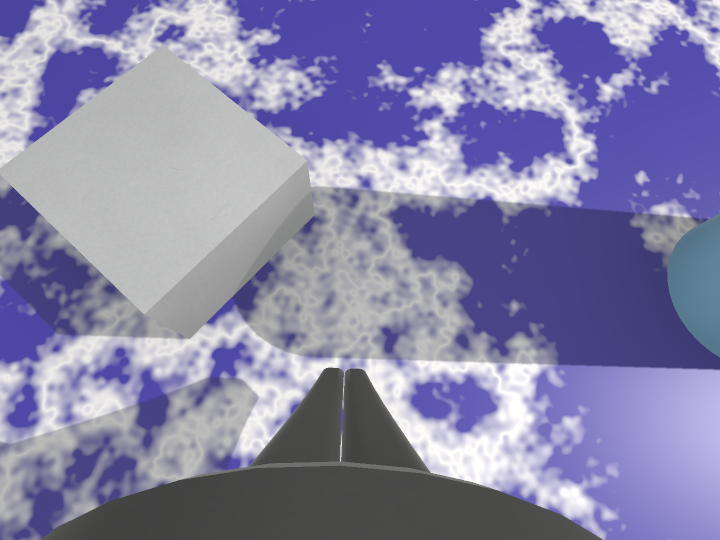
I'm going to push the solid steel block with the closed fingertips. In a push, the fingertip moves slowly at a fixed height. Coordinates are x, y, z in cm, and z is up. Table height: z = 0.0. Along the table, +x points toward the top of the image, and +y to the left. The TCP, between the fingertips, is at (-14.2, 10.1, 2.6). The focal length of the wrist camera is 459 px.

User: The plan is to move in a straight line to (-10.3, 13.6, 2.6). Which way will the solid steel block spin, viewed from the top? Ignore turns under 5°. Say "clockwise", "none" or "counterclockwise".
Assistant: none

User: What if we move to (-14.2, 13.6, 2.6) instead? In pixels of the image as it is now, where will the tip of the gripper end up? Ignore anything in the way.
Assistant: (180, 379)

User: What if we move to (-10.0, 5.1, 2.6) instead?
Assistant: (540, 208)
